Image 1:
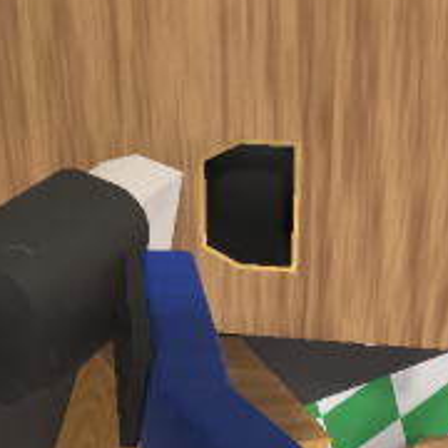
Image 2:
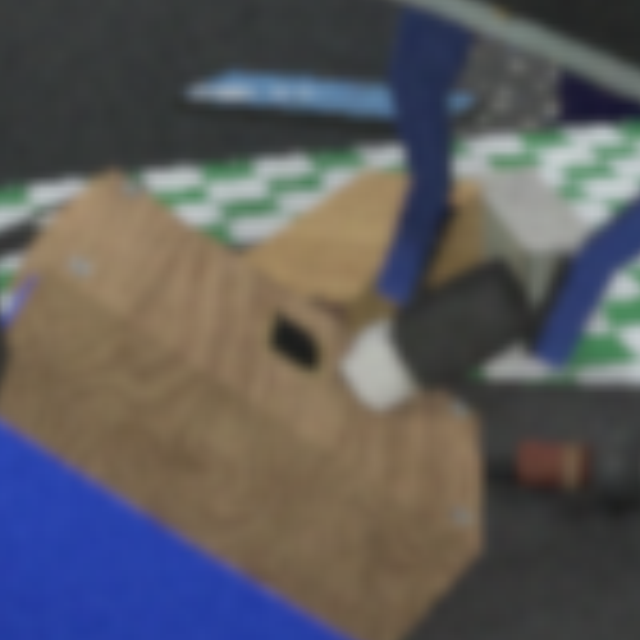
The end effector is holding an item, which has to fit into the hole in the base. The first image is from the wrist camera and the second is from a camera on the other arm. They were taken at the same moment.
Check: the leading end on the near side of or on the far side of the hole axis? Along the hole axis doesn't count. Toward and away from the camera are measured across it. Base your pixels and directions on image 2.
Far side
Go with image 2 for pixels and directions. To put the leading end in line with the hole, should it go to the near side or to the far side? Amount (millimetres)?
Near side, 4.4 mm
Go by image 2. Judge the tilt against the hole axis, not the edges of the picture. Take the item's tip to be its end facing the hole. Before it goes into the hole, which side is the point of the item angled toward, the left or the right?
It's angled toward the left.
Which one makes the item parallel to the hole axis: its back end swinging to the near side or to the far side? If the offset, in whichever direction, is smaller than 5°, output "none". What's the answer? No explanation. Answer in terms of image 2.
none
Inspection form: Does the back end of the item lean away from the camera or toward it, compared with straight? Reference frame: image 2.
The back end leans 3° toward the camera.
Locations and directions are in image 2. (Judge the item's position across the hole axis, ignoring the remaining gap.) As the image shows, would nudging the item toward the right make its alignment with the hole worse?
Yes
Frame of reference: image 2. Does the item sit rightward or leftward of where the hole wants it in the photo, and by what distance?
Rightward, 15.4 mm
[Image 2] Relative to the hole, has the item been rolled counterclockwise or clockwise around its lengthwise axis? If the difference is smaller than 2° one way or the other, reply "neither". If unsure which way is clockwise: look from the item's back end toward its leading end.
Clockwise
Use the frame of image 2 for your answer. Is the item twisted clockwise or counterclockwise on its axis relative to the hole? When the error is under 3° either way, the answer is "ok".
Clockwise
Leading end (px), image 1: (136, 217)
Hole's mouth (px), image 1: (249, 206)
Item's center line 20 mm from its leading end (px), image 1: (56, 276)
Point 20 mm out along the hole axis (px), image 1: (234, 288)
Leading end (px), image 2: (367, 374)
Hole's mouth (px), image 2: (295, 344)
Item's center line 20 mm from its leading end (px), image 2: (449, 330)
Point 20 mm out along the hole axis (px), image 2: (352, 269)
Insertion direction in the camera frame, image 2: [-0.60, 0.74, 0.32]
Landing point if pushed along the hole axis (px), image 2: (360, 383)
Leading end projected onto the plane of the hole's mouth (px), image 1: (140, 208)
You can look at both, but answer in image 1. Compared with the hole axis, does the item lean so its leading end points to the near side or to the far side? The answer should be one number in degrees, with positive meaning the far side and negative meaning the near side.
2
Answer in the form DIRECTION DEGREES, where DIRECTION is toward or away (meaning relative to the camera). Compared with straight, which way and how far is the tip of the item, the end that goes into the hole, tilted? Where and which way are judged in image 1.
away 2
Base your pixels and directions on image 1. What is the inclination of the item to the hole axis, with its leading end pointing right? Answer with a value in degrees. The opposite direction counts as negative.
21
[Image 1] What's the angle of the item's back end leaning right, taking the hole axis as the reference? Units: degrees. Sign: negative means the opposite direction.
-21
